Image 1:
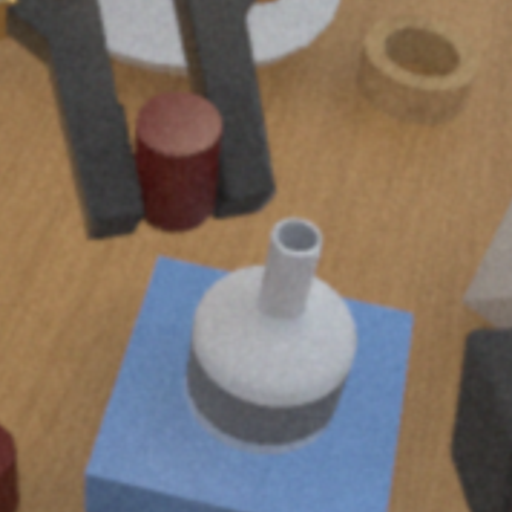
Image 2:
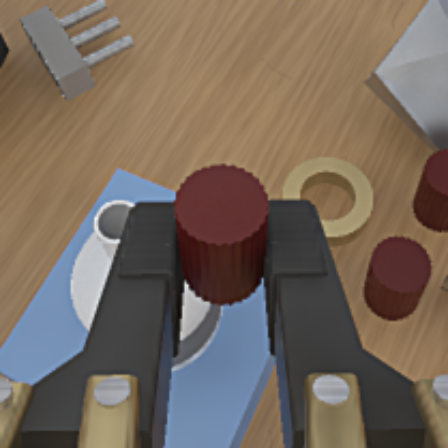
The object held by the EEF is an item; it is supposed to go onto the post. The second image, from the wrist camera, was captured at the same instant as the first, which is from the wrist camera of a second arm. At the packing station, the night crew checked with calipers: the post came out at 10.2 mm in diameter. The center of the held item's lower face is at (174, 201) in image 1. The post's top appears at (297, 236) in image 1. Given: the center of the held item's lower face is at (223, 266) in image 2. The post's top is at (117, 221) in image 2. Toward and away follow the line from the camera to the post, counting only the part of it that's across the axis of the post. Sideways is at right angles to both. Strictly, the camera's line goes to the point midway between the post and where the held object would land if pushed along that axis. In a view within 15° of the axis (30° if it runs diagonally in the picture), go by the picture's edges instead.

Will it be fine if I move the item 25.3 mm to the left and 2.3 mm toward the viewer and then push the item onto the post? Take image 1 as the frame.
No. That move goes the wrong way. Tilt the item's top 6 degrees away from the viewer, pivoting on its leading end. Move the item 25.3 mm to the right and 2.3 mm toward the viewer. Then push it straight on.
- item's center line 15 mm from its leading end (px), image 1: (176, 151)
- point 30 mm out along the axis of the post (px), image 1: (321, 123)
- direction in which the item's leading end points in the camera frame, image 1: [-0.01, 0.63, 0.77]
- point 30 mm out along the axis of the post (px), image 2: (80, 144)
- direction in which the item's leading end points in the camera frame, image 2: [0.03, 0.64, 0.77]
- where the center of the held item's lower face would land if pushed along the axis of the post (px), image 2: (224, 270)
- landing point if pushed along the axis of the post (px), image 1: (173, 207)
